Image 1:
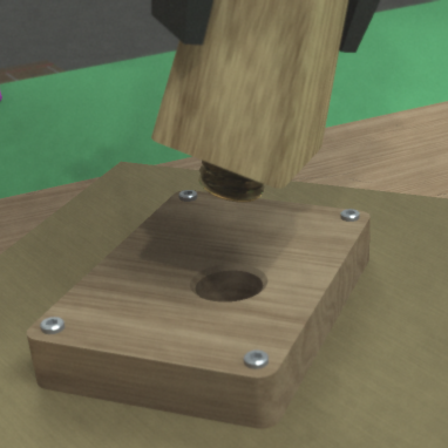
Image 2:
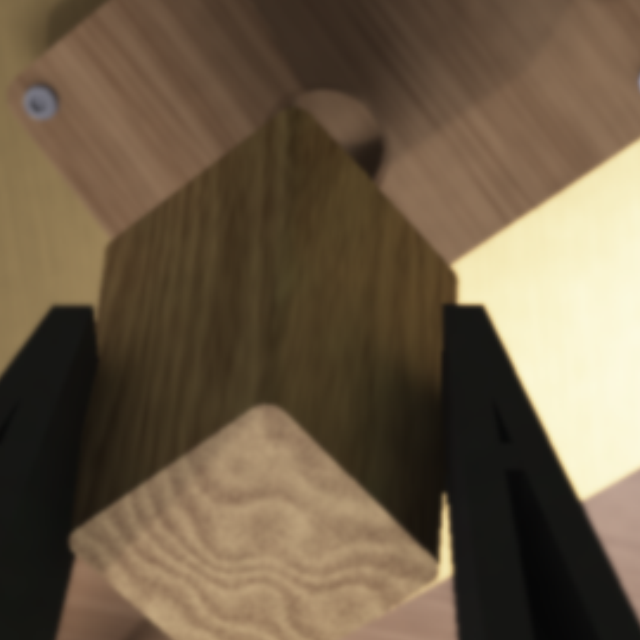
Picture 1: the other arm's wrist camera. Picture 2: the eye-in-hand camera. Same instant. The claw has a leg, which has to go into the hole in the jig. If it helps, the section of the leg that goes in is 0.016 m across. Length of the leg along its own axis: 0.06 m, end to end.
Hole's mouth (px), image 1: (228, 282)
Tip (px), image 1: (230, 186)
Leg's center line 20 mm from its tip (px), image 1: (248, 108)
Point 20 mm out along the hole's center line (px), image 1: (223, 210)
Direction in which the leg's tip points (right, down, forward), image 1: [-0.26, 0.81, 0.53]
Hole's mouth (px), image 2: (324, 148)
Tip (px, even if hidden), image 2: (286, 220)
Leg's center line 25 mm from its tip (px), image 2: (276, 330)
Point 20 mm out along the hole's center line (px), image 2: (290, 189)
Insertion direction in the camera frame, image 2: [0.23, -0.22, 0.95]
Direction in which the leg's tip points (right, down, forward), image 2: [0.02, -0.39, 0.92]
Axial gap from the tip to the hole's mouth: 26.6 mm
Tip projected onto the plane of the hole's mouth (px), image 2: (332, 163)
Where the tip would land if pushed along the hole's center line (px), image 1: (237, 284)
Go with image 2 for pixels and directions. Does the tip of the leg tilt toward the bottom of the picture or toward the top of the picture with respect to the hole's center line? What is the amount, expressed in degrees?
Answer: Up, 10°
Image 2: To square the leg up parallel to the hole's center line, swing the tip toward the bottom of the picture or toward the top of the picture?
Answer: Down
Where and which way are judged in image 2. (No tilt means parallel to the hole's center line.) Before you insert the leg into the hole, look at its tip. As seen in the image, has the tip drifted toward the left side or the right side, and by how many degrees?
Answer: The left side, 12 degrees
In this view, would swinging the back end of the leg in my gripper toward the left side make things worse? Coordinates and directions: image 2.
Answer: No
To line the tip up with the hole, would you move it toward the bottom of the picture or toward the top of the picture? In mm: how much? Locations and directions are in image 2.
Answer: Up, 2.1 mm
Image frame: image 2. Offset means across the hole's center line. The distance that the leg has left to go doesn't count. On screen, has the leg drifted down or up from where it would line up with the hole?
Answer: Down
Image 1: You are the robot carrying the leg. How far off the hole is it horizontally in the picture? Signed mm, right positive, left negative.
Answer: +2.0 mm
